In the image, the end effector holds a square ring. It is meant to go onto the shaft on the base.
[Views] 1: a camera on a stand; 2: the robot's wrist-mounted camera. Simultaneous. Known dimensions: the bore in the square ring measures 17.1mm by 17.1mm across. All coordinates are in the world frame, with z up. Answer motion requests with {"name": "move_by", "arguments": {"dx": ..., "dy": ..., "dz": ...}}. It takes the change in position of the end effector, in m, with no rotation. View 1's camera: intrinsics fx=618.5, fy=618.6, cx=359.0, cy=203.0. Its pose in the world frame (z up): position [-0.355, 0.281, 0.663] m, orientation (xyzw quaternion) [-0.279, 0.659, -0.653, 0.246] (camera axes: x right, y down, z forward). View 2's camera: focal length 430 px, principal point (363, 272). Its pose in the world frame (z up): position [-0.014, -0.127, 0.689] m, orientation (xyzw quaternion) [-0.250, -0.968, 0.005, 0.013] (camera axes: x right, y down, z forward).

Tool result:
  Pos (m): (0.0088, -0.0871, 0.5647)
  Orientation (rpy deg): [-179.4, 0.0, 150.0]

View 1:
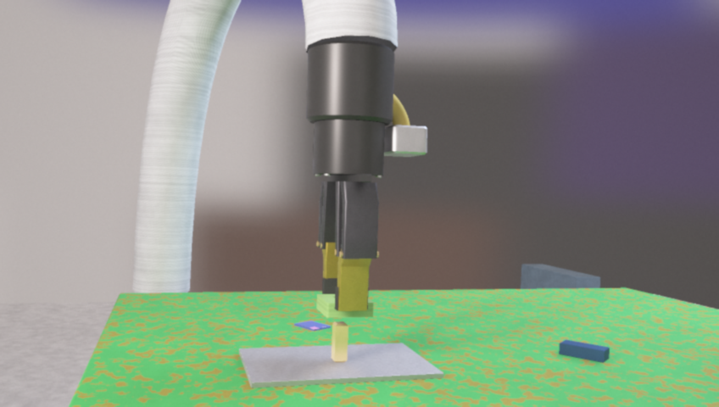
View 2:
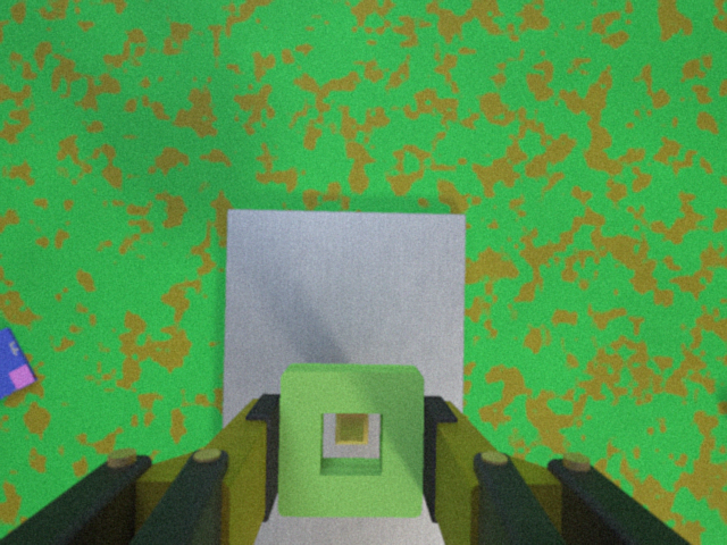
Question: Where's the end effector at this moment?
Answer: (0.0088, -0.0871, 0.5647)
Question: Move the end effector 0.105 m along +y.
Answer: {"name": "move_by", "arguments": {"dx": 0.0000, "dy": 0.1050, "dz": 0.0000}}
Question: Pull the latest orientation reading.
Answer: [-179.4, 0.0, 150.0]
